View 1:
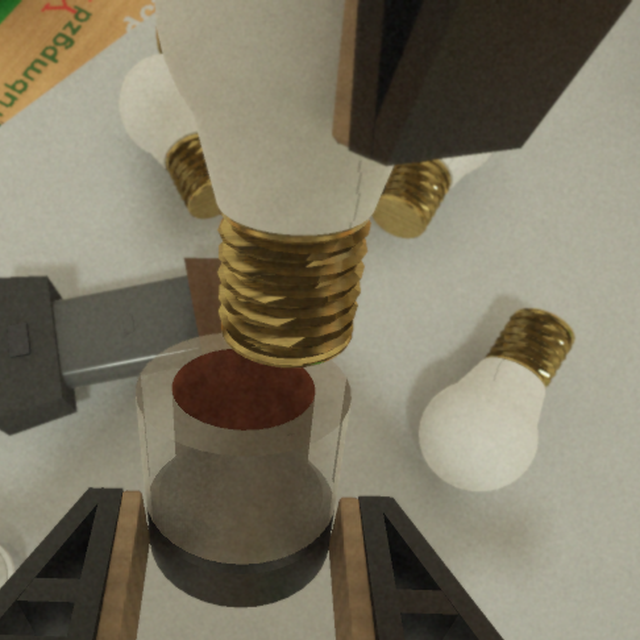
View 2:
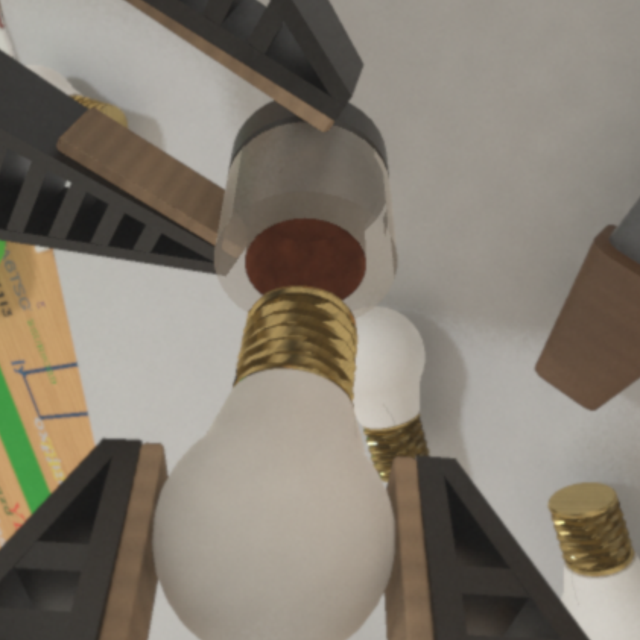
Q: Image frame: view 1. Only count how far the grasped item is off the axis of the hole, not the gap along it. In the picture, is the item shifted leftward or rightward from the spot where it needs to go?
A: It's shifted rightward.
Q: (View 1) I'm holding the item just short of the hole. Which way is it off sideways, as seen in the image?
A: Right.
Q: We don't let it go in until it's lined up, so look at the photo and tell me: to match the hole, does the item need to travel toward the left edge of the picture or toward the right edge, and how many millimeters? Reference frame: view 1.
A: Toward the left edge, 4.1 mm
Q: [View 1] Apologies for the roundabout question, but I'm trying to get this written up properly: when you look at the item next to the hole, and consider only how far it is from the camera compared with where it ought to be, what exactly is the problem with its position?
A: It's too far from the camera
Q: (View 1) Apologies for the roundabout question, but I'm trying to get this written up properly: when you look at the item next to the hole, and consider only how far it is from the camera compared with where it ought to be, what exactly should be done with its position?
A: Move it closer to the camera
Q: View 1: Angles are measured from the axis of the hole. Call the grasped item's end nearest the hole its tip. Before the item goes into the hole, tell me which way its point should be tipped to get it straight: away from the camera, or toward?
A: Toward
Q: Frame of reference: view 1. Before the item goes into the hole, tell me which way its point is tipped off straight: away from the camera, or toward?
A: Away
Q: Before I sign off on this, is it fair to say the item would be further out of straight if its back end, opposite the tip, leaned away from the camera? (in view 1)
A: No
